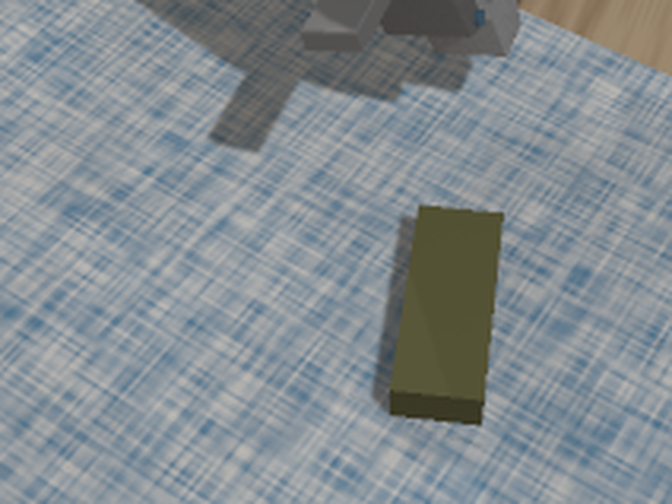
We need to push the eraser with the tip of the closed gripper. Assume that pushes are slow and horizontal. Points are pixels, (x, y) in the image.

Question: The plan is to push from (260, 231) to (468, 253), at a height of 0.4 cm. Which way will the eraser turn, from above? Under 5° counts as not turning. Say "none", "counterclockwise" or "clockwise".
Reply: clockwise

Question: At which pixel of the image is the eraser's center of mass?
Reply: (449, 310)

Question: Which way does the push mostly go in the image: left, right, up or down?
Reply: right
